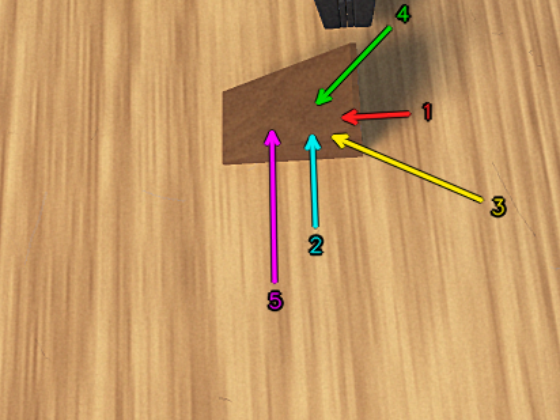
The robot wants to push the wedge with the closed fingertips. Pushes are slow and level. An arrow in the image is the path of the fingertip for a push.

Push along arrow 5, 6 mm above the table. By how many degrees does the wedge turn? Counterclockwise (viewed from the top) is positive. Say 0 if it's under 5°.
-33
